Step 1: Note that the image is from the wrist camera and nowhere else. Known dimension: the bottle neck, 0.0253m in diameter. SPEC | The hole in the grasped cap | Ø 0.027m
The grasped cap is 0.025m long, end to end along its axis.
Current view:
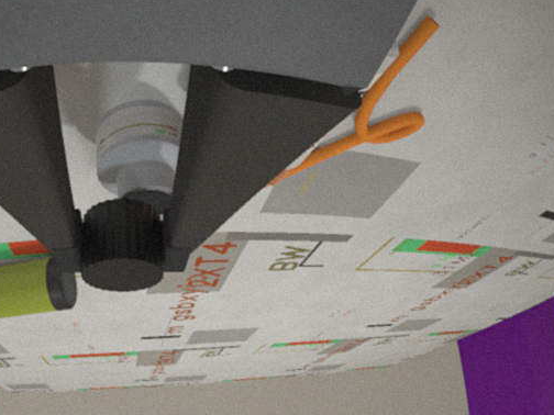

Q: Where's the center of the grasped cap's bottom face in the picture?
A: [122, 220]
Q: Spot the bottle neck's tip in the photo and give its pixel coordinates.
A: [148, 204]
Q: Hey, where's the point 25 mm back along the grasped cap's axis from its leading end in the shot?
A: [122, 275]
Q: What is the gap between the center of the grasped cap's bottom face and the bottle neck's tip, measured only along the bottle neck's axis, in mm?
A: 7.2 mm
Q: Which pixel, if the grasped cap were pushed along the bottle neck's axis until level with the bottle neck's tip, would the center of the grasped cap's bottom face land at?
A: [121, 205]
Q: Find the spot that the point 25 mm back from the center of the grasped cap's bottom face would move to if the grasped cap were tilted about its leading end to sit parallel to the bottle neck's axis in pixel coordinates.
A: [125, 275]
